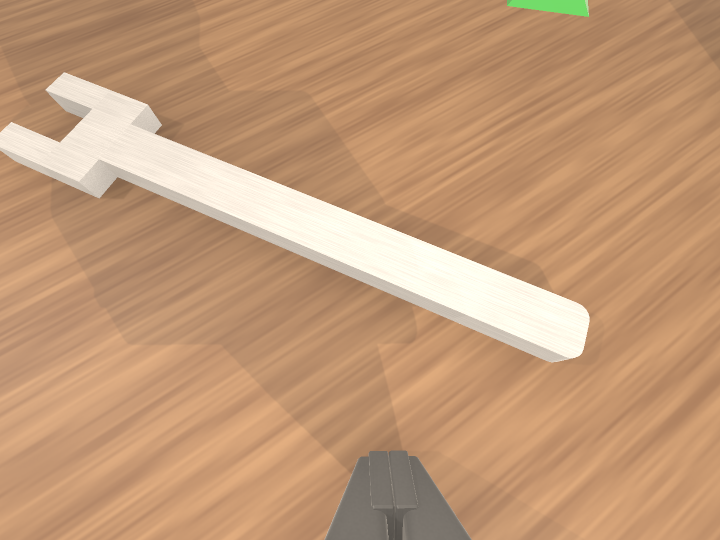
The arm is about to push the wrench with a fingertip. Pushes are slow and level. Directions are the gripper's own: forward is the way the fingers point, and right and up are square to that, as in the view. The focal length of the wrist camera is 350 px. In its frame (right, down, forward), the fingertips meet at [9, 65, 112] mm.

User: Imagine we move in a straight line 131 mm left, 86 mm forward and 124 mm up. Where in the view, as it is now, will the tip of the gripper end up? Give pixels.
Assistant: [100, 112]

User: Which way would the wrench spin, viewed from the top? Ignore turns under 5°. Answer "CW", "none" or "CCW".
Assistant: CW
